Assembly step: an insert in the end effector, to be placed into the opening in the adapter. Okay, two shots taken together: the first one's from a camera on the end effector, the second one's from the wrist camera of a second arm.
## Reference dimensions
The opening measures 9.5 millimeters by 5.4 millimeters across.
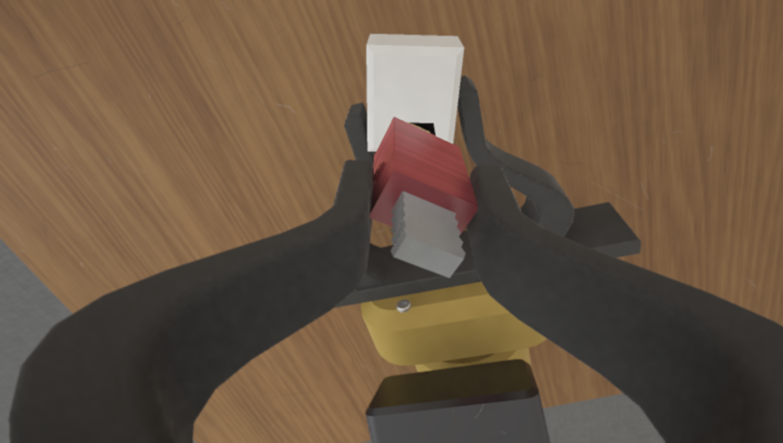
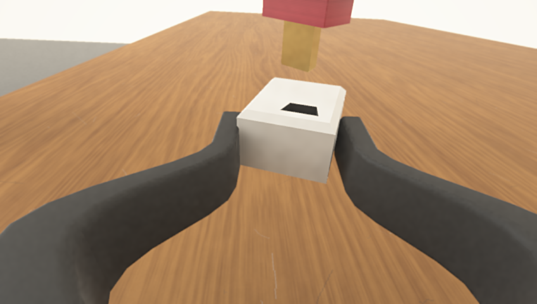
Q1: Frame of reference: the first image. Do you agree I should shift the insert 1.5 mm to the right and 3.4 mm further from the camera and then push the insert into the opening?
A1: Not yet. Twist the insert 24 degrees anticlockwise, as seen from its rear end. Then make that move, and guide it straight in.
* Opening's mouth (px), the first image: (420, 132)
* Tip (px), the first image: (414, 134)
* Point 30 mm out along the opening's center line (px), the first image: (425, 186)
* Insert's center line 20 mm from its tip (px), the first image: (418, 171)
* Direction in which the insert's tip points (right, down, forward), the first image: [0.00, -0.56, 0.83]
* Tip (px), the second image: (299, 66)
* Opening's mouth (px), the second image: (301, 108)
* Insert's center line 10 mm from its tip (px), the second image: (304, 21)
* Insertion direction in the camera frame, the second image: [-0.03, 0.83, 0.55]
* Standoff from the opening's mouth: 9.3 mm
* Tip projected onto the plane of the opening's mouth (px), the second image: (296, 102)
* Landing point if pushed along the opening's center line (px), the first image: (413, 120)
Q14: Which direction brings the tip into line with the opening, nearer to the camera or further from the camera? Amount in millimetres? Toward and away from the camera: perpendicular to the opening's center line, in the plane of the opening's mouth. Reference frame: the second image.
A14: 3.5 mm nearer
